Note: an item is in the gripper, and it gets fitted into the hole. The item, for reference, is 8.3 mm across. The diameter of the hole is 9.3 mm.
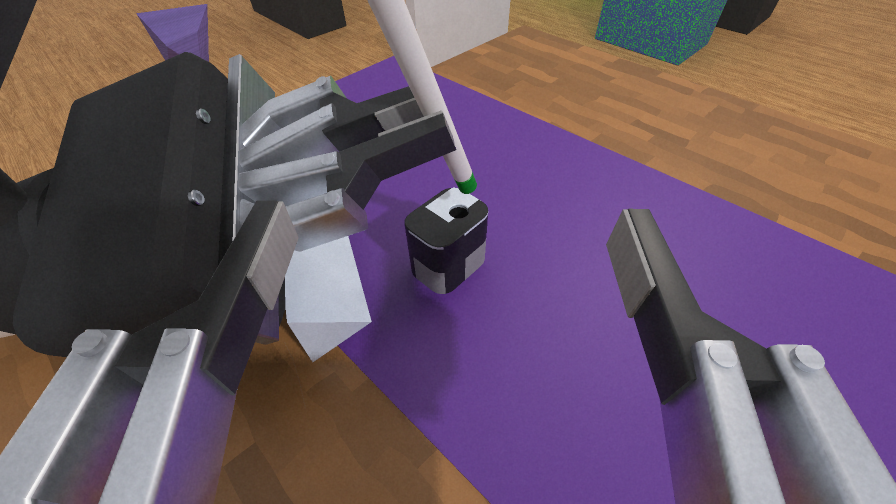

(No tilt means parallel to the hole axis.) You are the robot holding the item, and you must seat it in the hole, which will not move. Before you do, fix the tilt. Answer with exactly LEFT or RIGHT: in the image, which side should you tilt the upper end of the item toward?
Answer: RIGHT

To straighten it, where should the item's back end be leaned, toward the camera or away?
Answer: It should be leaned away from the camera.

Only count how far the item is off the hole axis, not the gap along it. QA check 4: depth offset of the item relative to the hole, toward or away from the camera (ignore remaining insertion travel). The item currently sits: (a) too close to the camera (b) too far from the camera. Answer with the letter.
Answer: b

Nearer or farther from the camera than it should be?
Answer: farther

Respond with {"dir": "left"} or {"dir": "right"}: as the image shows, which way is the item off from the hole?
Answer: {"dir": "right"}

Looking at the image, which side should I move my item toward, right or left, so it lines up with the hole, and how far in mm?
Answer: Left, 4 mm

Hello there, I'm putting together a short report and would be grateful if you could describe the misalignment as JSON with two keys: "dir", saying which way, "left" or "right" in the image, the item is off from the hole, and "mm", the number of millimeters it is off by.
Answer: {"dir": "right", "mm": 4}
